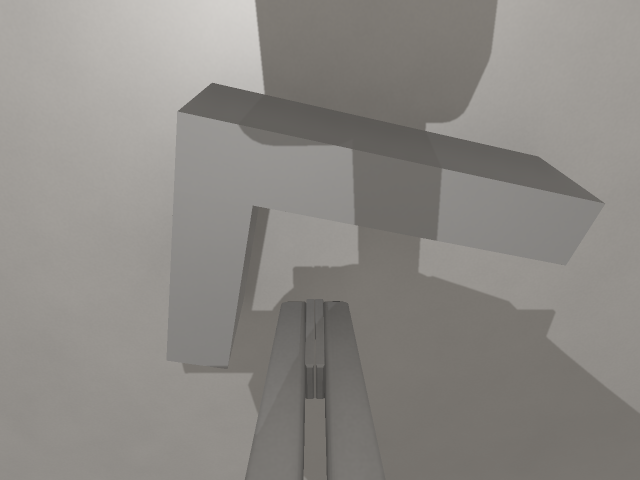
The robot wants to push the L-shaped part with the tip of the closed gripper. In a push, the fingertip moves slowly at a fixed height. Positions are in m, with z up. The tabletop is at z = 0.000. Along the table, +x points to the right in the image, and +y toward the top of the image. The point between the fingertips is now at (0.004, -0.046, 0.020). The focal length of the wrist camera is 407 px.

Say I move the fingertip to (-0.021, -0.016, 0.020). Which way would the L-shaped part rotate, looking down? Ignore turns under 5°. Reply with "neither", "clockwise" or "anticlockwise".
clockwise
